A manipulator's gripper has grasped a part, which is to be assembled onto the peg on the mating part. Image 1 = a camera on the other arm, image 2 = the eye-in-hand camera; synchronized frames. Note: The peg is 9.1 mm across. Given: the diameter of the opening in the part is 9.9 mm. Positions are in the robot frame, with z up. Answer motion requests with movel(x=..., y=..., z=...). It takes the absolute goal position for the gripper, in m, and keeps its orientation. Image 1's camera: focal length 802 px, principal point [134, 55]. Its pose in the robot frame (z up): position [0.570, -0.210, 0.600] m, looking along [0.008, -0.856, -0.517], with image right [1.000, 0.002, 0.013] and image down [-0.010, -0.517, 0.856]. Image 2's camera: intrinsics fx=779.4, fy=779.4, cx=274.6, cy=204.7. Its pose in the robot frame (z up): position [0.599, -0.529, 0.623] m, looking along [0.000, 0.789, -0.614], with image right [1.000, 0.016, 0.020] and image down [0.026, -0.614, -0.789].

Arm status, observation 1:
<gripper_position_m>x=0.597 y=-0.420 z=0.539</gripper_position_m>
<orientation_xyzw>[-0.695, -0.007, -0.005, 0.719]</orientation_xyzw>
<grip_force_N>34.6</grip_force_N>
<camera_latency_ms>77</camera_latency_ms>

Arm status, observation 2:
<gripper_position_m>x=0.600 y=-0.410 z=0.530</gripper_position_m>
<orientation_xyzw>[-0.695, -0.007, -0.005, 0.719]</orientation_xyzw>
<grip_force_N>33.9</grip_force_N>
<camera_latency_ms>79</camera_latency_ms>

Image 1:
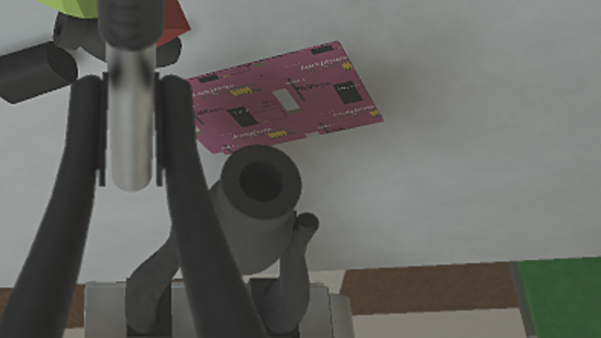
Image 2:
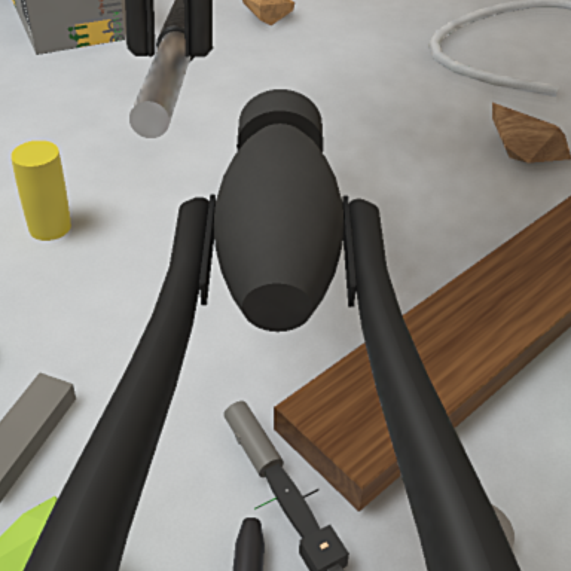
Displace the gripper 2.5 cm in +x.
movel(x=0.625, y=-0.410, z=0.530)
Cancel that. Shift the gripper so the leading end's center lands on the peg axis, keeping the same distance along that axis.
movel(x=0.570, y=-0.410, z=0.529)
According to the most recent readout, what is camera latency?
79 ms
